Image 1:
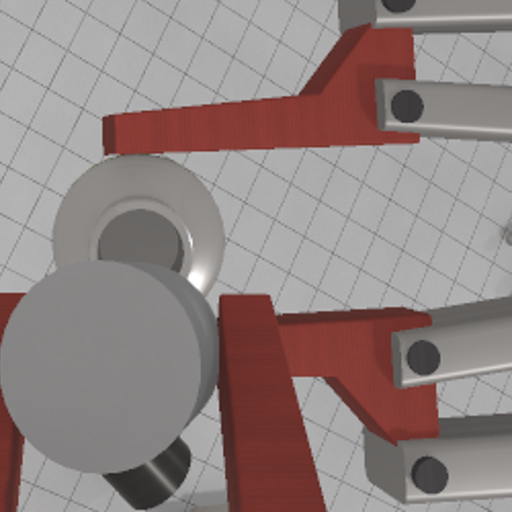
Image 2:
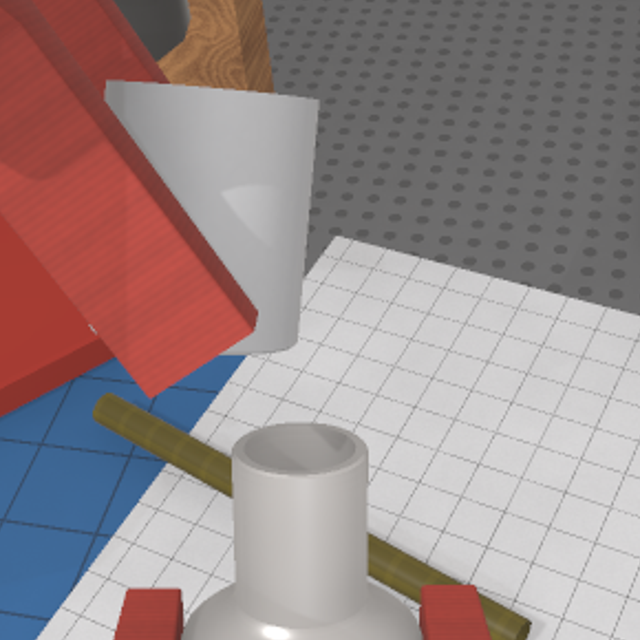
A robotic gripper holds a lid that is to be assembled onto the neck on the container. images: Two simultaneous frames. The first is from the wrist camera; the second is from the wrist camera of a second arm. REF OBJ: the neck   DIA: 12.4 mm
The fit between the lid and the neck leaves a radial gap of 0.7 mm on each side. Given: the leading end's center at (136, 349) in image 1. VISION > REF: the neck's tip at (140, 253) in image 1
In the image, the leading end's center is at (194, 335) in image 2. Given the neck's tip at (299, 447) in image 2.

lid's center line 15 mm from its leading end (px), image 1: (111, 359)
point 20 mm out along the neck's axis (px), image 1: (142, 269)
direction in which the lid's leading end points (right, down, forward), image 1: [0.18, 0.20, 0.96]
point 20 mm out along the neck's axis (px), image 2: (297, 233)
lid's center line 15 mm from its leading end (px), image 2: (207, 166)
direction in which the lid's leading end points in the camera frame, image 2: [-0.09, 0.99, 0.14]
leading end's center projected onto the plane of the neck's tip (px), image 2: (198, 444)
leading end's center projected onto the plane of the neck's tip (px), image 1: (135, 334)
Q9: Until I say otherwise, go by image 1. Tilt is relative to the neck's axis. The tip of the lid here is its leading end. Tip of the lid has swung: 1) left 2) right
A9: 2
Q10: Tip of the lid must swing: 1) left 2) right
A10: 1
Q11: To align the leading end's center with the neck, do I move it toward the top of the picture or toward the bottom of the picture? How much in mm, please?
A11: 9.3 mm up
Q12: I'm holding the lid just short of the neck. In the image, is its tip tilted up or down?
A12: Down
